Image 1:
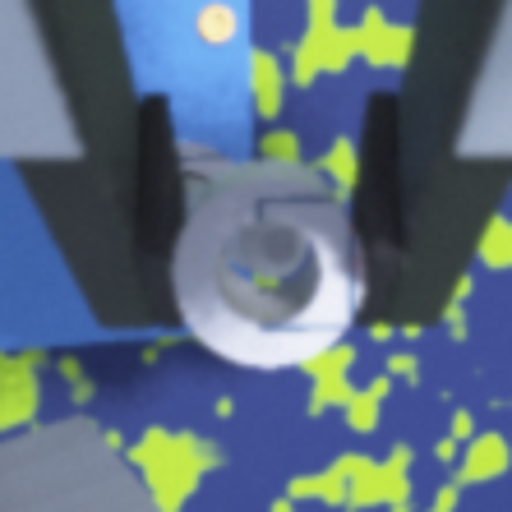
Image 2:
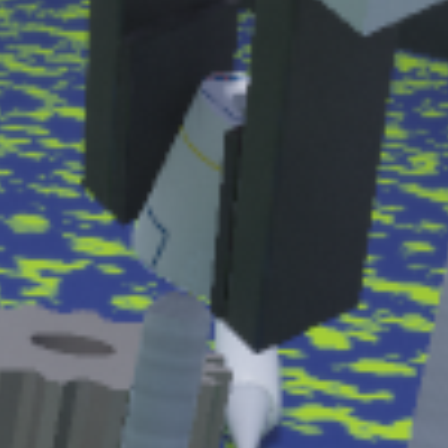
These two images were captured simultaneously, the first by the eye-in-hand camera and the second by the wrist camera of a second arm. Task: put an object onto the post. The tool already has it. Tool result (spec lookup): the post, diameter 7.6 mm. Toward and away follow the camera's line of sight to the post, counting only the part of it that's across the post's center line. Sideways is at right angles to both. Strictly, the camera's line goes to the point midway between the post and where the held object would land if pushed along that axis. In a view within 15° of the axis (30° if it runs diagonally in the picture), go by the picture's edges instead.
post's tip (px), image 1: [280, 246]
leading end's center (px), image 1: [268, 240]
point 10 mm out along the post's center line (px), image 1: [316, 260]
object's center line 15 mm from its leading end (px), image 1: [268, 264]
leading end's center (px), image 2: [198, 263]
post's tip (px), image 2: [182, 296]
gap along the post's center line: 5 mm
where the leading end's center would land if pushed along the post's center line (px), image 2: [191, 303]
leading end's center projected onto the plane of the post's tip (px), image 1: [253, 234]

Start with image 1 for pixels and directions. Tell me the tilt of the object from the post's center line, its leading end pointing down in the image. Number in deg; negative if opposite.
-8

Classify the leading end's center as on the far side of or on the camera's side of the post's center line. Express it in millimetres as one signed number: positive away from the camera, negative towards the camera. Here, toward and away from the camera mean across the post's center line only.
-3

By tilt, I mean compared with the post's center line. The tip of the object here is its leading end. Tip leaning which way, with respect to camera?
Away from the camera.
